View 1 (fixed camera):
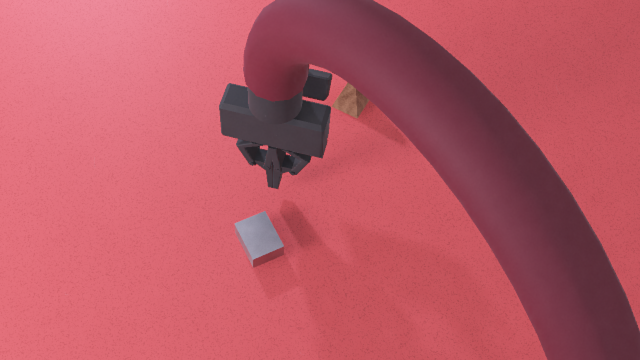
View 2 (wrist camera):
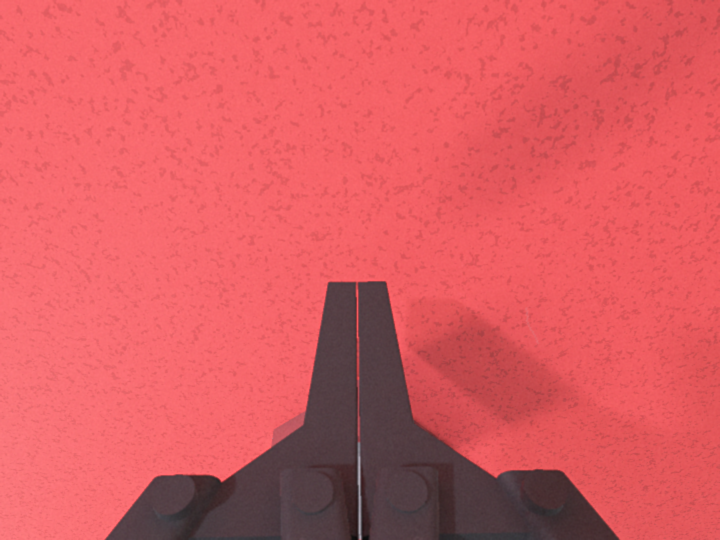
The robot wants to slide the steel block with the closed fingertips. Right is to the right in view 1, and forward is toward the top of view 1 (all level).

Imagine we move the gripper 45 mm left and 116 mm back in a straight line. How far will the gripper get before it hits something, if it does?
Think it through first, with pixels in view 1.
Path of the gripper's tip: (274, 182) to (222, 288)
Height above the table: 14 mm to 14 mm
After 30 mm, a finger hits the steel block at (265, 213).
Answer: About 30 mm
